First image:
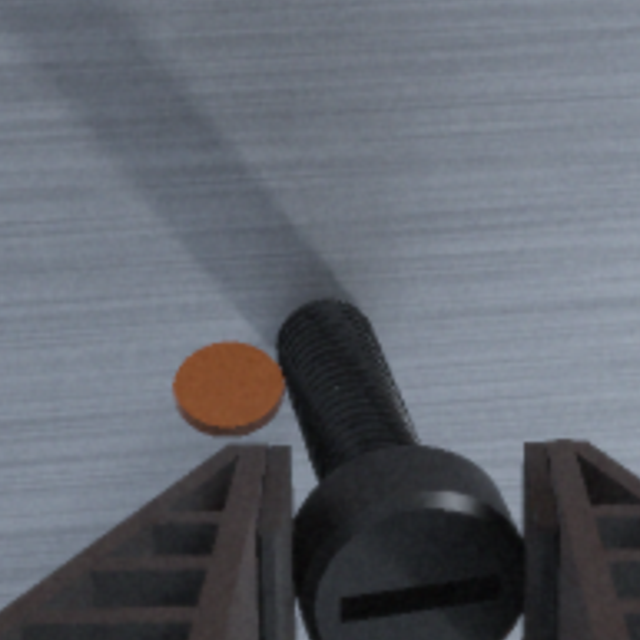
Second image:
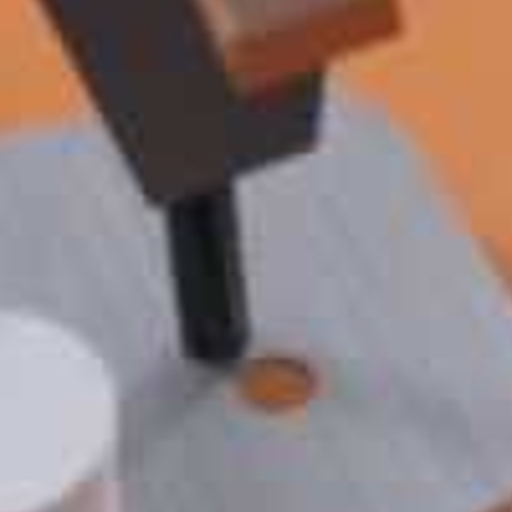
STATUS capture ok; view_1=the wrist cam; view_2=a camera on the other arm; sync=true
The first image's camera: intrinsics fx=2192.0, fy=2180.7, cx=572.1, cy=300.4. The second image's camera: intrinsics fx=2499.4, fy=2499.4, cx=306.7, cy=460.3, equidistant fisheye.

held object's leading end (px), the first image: x=323, y=341
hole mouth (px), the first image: x=229, y=390
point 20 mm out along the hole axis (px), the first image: x=234, y=527
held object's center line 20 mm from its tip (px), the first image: x=370, y=466
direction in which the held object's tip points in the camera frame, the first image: [-0.26, -0.43, 0.86]
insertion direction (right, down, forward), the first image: [-0.16, -0.46, 0.88]
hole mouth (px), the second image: x=276, y=384
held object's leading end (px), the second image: x=215, y=343
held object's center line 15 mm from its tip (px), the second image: x=202, y=234
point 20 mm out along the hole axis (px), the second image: x=271, y=248
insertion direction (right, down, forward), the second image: [0.01, 0.67, 0.74]
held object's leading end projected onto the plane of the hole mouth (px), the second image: x=216, y=347
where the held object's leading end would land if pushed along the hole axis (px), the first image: x=323, y=338

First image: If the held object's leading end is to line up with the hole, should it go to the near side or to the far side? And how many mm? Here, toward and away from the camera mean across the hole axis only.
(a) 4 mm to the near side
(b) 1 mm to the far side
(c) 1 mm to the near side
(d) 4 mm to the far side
d

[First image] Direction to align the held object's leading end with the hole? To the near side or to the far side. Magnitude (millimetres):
4 mm to the far side

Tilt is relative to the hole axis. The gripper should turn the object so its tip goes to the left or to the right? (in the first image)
So the tip goes to the right.

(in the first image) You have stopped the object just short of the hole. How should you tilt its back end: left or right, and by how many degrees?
Left, 6°

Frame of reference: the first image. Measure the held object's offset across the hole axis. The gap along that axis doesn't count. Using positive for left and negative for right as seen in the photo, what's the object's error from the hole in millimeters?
-8 mm

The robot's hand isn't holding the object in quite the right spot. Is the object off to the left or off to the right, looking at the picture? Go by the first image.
It's off to the right.

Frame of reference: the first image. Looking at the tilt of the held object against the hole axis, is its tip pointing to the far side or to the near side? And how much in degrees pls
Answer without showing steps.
1 degree to the far side
